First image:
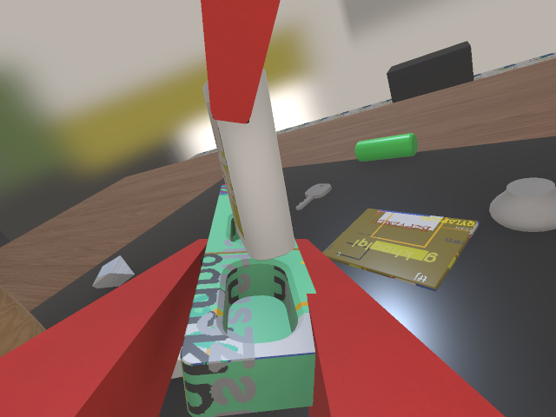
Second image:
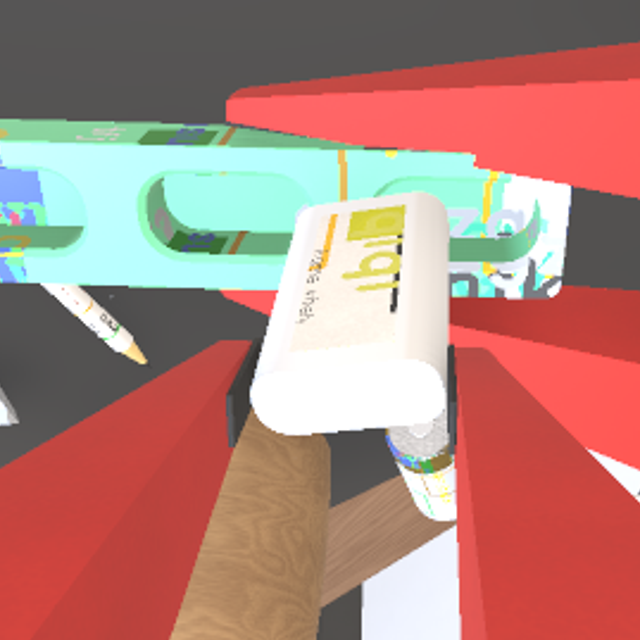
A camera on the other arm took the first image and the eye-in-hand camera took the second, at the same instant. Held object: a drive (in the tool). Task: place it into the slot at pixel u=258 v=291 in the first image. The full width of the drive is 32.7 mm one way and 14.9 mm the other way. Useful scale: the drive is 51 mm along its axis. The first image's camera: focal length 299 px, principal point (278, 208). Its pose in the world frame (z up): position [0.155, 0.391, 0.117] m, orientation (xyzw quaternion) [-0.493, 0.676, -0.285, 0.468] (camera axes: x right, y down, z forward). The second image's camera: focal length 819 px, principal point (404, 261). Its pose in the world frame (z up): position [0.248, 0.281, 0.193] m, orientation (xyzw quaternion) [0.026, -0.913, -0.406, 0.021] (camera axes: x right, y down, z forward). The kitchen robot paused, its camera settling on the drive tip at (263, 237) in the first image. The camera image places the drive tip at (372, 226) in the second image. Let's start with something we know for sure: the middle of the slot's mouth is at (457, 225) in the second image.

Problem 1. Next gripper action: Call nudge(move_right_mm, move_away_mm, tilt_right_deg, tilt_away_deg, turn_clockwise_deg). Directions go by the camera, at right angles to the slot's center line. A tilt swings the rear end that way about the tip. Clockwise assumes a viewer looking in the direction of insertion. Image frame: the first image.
nudge(-2.0, -18.6, 10, 0, 11)
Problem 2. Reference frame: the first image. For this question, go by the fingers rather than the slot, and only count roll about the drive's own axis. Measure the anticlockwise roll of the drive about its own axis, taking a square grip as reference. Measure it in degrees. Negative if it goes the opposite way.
11
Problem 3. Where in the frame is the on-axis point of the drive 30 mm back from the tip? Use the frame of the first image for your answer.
(245, 151)
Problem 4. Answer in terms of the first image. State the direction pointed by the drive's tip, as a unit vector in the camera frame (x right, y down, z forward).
[0.17, 0.93, 0.33]
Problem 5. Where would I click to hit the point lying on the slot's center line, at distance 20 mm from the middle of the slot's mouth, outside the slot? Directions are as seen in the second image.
(459, 265)
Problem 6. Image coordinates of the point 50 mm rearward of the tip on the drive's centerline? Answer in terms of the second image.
(348, 396)
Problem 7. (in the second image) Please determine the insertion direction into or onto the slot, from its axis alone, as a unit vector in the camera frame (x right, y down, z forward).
[0.04, -0.45, 0.89]
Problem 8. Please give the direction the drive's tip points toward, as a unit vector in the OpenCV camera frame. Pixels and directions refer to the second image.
[0.05, -0.60, 0.80]
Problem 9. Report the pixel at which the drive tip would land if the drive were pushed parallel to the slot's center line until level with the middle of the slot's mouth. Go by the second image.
(375, 210)
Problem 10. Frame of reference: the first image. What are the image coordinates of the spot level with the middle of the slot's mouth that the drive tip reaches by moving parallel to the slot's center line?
(263, 260)
